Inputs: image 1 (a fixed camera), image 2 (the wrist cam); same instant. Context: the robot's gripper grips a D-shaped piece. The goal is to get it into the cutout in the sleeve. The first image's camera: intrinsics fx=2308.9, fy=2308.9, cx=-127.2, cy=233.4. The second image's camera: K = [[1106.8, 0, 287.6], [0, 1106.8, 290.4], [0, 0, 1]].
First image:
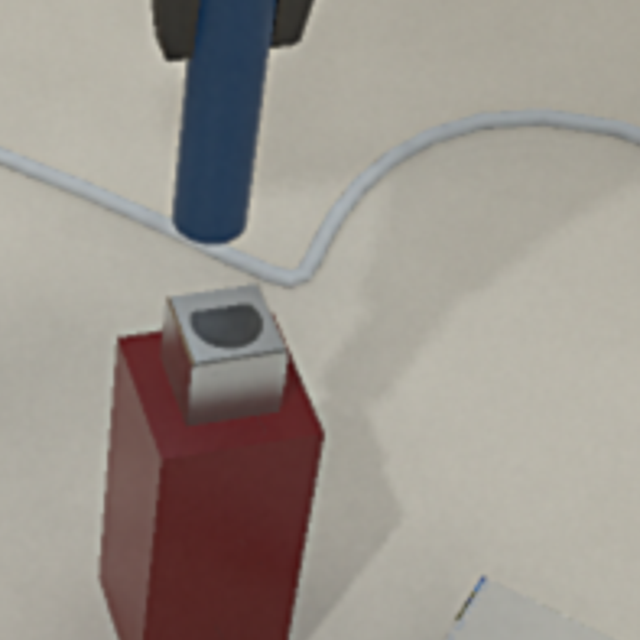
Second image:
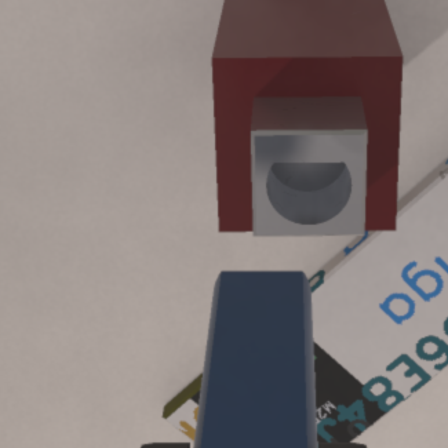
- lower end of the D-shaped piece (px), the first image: [209, 218]
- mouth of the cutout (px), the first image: [226, 322]
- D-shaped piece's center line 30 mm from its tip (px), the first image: [231, 19]
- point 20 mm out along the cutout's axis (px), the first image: [241, 206]
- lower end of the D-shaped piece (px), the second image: [262, 296]
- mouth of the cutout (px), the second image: [309, 185]
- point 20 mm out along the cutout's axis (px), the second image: [312, 270]
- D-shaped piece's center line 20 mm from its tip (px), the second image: [256, 422]
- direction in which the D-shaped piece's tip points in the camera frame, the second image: [0.00, -0.47, 0.88]
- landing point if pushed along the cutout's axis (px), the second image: [266, 204]
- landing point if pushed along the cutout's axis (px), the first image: [195, 339]
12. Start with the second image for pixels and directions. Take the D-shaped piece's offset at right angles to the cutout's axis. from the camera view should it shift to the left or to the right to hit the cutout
to the right
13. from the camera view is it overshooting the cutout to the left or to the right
to the left
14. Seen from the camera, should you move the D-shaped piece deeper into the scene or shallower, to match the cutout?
Shallower
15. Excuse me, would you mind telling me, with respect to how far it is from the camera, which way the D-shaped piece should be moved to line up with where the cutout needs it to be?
Nearer the camera
